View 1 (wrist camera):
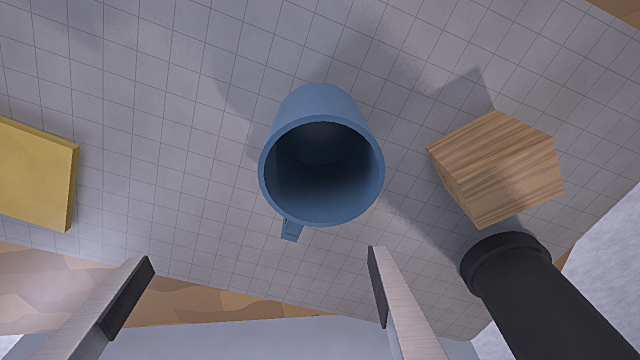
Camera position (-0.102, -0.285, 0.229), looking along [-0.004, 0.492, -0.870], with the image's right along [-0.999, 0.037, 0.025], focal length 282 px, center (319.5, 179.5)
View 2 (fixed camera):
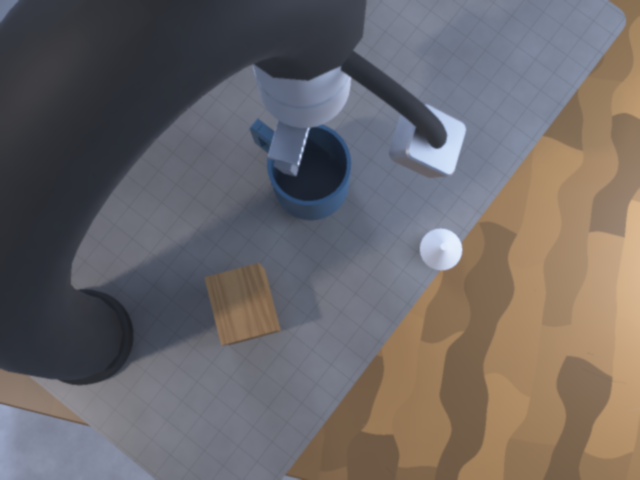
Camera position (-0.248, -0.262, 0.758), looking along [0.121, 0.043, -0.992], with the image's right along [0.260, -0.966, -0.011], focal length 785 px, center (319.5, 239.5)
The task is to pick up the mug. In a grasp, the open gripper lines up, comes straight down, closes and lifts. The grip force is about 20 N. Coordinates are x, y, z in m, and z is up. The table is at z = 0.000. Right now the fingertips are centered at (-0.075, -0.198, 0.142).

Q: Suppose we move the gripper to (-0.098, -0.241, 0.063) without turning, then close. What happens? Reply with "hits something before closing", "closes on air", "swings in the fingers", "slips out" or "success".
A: slips out

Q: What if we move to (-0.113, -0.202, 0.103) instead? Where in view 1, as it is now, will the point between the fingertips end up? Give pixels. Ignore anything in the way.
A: (340, 197)

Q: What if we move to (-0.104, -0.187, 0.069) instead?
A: (322, 189)

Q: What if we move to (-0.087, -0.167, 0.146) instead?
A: (293, 314)

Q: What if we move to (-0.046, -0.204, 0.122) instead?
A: (202, 221)

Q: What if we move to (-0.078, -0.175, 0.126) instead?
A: (276, 269)

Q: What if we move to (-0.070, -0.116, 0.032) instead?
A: (286, 236)

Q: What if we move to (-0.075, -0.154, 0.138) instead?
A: (273, 317)

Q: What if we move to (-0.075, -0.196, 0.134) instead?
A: (263, 250)
